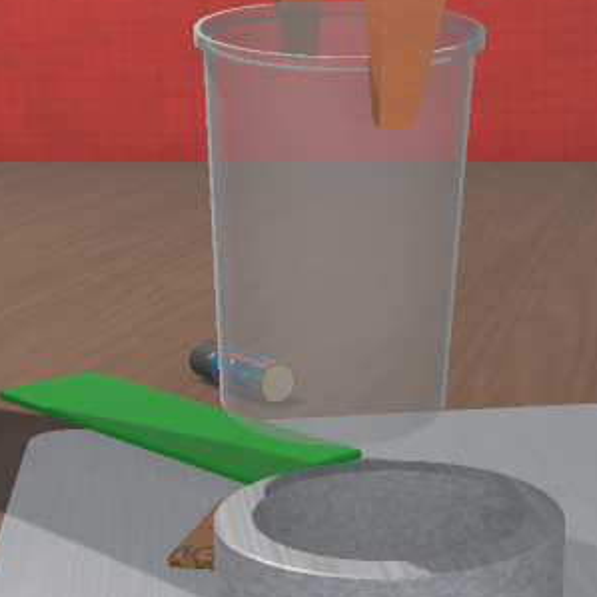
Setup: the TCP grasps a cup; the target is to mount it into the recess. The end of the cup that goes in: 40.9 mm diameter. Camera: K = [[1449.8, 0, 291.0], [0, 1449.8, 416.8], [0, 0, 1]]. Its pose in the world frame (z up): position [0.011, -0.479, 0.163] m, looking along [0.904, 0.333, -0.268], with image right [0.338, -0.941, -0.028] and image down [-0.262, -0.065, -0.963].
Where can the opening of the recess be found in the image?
[387, 511]
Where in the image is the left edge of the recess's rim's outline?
[252, 513]
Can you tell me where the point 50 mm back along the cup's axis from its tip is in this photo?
[337, 123]
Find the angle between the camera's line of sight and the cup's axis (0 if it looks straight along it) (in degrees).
65°
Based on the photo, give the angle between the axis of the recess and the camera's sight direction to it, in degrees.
71°
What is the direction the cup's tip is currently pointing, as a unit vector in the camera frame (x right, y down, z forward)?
[0.00, 0.90, 0.44]
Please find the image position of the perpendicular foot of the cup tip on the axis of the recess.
[386, 424]
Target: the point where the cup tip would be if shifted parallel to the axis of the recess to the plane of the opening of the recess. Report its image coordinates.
[334, 476]
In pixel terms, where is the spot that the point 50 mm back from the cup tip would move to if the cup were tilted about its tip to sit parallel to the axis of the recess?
[326, 115]
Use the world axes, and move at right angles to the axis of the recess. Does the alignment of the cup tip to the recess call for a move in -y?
Yes
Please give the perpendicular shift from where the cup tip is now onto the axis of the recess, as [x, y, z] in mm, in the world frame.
[-16.6, -15.0, 0.0]
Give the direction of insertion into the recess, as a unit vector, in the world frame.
[0.00, 0.00, -1.00]
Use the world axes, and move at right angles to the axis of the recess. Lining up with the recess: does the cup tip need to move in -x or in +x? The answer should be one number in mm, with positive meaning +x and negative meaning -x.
-16.6
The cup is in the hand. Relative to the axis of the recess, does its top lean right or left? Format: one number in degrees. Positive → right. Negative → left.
2
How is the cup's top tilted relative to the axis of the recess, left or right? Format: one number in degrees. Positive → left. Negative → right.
-2
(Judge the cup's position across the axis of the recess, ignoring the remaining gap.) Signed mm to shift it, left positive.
-9.3 mm
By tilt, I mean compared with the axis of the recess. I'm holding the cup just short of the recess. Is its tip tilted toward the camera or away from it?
Away from the camera.
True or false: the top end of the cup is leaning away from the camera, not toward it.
False
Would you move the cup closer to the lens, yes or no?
Yes
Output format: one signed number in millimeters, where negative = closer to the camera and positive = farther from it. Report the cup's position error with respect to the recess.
20.3
